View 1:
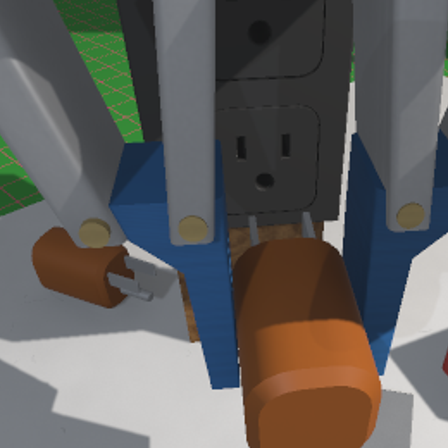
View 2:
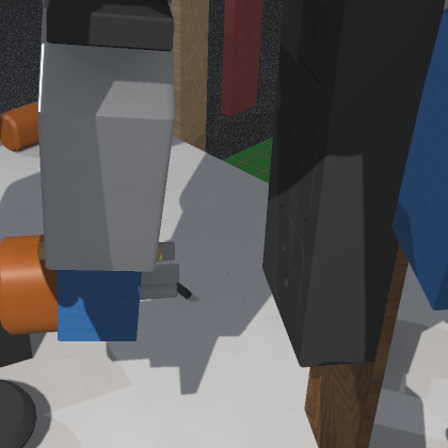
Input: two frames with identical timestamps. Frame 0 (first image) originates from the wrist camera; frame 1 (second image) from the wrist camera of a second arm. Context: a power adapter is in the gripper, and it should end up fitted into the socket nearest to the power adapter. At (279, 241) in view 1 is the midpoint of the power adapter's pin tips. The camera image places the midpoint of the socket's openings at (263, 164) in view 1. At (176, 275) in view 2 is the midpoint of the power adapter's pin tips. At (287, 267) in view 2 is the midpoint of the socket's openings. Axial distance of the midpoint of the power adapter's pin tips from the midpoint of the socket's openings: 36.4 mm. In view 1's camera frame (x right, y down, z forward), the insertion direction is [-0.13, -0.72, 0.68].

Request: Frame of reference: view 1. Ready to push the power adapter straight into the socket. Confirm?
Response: Yes. It's lined up and straight, so push it straight in.
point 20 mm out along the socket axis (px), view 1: (271, 203)
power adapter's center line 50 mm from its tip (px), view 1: (310, 408)
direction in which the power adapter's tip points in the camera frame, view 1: [-0.13, -0.72, 0.68]
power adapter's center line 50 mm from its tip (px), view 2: (16, 285)
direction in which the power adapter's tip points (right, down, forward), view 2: [0.99, -0.06, 0.13]
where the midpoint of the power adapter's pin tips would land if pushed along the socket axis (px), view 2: (287, 267)
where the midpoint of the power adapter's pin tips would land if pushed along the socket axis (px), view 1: (264, 163)
